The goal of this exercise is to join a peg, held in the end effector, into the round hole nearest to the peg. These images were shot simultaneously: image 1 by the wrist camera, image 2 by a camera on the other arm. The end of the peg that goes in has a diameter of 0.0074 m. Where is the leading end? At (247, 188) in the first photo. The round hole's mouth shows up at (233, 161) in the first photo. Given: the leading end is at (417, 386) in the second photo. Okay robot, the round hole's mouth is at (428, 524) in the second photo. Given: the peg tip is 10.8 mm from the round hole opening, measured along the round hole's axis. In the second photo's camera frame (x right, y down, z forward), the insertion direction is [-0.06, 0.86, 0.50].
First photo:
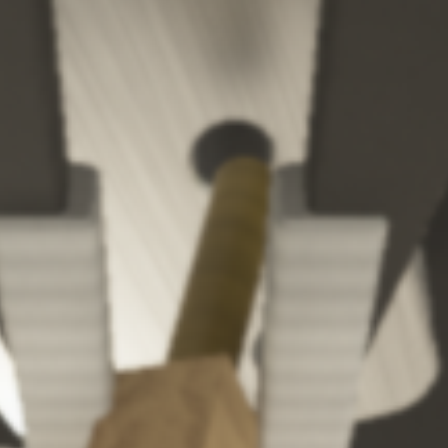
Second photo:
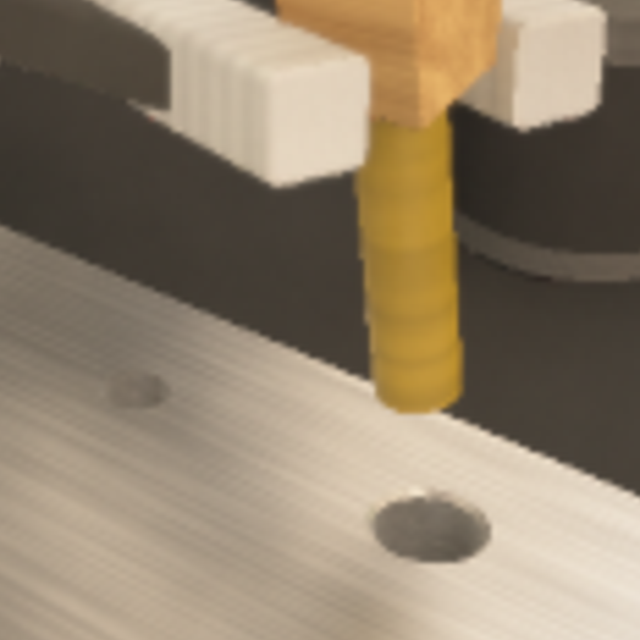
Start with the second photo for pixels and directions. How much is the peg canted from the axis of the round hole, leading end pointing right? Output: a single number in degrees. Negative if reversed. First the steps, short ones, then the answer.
Leading end at (417, 386)
30 mm back along its center line: (396, 77)
If it were straight, that would be at (458, 55)
The difference has a component of 57.5 px left
At about 13.29 px/mm, that's 57.5 / 13.29 = 4.3 mm
Its tail end leans asin(4.3 / 30) = 8° that way, so its leading end points right
Answer: 8

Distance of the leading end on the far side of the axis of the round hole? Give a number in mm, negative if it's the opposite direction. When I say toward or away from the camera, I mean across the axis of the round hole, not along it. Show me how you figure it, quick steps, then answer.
The second photo: leading end at (417, 386), round hole at (428, 524)
The first photo: leading end at (247, 188), round hole at (233, 161)
Let g be the gap along the axis, d the offset away from the second photo's camera, and s the offset to the right in the second photo
s ≈ -2.4 mm
In the second photo it looks 11.4 mm out along the axis: 0.81 g + 0.59 d + 0.01 s = 11.4
In the first photo it looks 2.7 mm out along the axis: 0.6 g - 0.57 d + 0.56 s = 2.7
Solving: g = 10.9 mm, d = 4.4 mm
Answer: 4.4

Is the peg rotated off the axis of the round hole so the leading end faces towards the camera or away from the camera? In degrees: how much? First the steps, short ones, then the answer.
If it were straight, the peg would be seen about 58° from end-on
It's seen about 50° from end-on
Its tail end leans 58 - 50 = 8° towards the camera, so its leading end points away from the camera
Answer: away, 8°
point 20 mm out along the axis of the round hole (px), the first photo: (236, 287)
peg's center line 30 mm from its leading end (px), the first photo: (191, 404)
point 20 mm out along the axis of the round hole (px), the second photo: (454, 322)
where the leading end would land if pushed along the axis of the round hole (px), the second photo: (405, 491)
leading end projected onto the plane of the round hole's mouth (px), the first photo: (245, 121)
